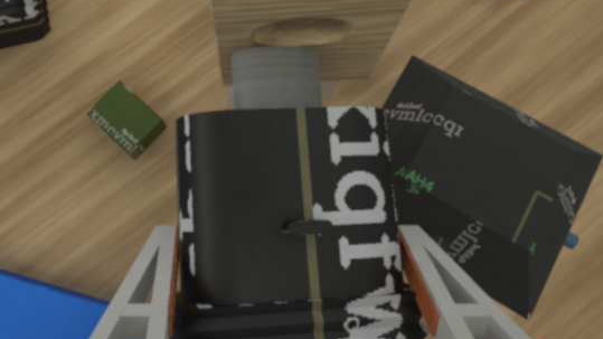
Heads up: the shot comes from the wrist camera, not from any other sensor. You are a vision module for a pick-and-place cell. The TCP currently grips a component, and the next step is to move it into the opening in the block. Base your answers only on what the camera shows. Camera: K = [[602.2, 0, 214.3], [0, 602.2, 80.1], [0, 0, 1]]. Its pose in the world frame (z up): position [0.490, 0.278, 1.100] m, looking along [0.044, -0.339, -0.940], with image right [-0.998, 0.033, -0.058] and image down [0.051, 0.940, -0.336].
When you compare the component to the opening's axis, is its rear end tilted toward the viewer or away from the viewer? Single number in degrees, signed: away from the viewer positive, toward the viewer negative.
7
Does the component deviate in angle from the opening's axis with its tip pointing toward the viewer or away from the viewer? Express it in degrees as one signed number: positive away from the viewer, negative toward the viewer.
-7
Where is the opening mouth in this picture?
[302, 32]
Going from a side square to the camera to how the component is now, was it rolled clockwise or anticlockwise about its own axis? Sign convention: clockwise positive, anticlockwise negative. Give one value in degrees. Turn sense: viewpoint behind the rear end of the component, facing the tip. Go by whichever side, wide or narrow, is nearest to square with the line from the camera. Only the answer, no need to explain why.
14
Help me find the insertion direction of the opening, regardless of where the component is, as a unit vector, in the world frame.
[0.00, -1.00, 0.00]
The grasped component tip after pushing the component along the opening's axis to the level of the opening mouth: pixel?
[274, 48]
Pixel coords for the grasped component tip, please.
[274, 52]
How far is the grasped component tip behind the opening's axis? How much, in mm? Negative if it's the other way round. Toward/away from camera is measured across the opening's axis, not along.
7
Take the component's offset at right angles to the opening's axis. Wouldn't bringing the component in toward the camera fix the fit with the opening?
Yes
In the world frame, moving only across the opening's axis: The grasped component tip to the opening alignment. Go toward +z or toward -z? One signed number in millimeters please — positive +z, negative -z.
8
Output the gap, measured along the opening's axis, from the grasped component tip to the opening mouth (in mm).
1 mm
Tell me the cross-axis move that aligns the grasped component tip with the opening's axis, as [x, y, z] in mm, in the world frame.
[-5.6, 0.0, 7.8]
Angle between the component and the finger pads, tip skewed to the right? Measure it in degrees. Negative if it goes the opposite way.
-3
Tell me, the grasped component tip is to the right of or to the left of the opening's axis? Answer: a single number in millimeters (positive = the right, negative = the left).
-6
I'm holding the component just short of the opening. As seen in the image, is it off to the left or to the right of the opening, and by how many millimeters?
To the left, 6 mm
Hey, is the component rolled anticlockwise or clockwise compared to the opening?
Clockwise
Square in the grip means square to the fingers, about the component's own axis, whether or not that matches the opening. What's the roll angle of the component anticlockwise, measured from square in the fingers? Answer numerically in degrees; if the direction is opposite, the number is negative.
-7
